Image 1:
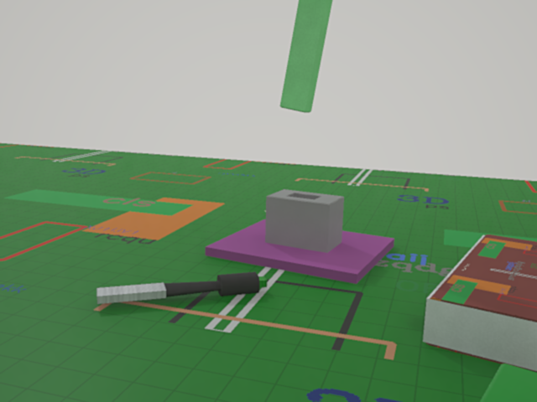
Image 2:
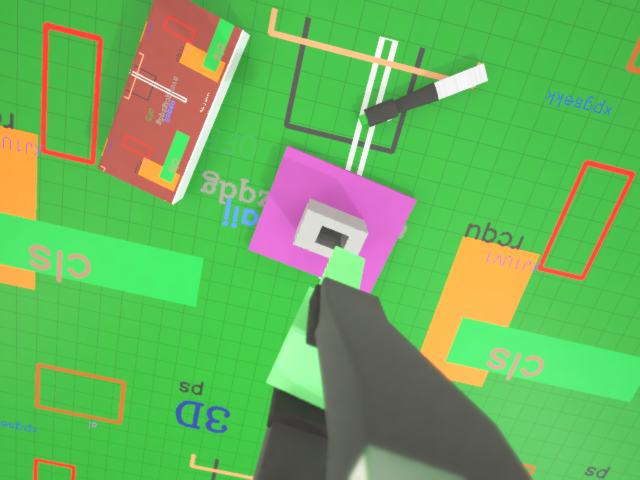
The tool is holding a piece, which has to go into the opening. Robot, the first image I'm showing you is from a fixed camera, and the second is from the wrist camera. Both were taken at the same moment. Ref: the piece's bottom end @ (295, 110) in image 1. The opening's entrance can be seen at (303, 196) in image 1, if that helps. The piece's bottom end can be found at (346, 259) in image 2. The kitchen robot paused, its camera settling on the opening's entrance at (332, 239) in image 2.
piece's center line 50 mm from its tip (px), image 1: (310, 27)
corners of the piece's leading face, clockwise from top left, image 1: (281, 107), (287, 107), (309, 112), (304, 112)
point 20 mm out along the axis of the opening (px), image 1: (305, 165)
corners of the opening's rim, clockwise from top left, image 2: (322, 225), (349, 236), (341, 252), (314, 242)
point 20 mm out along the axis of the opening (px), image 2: (332, 249)
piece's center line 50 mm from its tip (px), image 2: (334, 301)
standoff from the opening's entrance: 56 mm
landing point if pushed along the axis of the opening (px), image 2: (343, 228)
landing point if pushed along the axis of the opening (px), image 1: (292, 197)
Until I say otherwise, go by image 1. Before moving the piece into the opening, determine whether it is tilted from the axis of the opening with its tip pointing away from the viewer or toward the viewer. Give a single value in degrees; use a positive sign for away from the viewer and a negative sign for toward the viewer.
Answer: 1
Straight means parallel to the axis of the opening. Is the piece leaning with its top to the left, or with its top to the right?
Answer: Top to the right
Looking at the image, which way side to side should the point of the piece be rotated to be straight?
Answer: Right
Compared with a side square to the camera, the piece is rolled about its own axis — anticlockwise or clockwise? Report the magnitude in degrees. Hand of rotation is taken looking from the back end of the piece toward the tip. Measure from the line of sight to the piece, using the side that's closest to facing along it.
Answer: clockwise, 23°
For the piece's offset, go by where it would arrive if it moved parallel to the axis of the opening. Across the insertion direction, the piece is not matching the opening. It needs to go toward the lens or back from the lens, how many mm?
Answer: Back from the lens, 7 mm.
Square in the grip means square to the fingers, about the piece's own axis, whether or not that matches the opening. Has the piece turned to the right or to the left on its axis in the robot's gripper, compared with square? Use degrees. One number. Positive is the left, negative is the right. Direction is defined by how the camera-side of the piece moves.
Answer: 0
